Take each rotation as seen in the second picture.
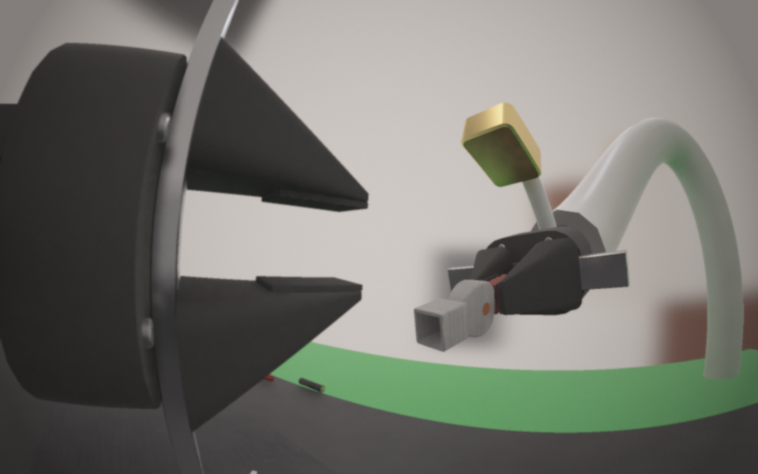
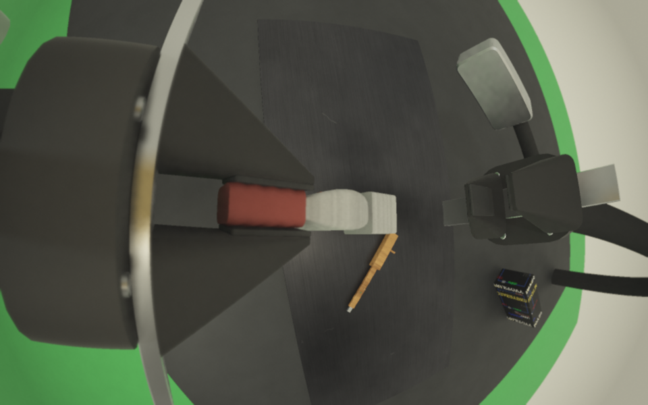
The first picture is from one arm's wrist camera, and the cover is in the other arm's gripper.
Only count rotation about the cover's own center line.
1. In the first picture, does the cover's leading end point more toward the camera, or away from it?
toward
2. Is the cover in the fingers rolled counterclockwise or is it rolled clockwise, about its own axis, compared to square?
counterclockwise
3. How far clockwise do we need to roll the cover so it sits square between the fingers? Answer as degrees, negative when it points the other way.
6
